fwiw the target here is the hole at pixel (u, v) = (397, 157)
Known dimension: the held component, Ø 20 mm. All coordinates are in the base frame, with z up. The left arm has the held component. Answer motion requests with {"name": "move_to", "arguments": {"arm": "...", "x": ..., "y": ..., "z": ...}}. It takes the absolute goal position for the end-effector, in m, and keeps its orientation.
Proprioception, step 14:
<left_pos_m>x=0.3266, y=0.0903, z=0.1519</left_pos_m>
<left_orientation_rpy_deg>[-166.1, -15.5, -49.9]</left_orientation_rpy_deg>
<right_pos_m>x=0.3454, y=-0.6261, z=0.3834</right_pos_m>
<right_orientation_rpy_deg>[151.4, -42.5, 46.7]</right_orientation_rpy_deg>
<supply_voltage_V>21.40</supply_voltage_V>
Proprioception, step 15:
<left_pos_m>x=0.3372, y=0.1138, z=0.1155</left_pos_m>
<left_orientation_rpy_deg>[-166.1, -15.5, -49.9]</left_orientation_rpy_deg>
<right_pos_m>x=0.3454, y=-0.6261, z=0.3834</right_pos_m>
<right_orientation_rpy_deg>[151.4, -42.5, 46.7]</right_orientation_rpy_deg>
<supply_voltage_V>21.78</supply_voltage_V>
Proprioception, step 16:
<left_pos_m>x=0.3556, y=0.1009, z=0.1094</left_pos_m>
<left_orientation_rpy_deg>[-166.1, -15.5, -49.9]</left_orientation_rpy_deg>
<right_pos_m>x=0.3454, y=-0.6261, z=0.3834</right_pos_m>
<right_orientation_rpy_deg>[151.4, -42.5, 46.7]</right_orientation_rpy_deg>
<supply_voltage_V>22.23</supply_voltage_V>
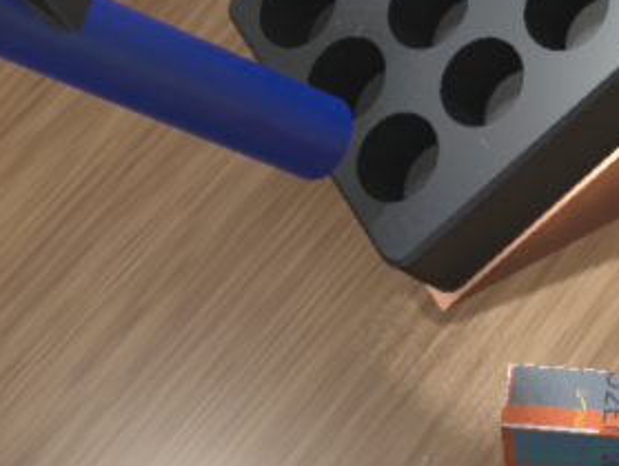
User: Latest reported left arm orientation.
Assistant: [-166.1, -15.5, -49.9]
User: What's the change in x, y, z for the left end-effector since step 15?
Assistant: x=0.0184, y=-0.0129, z=-0.0061
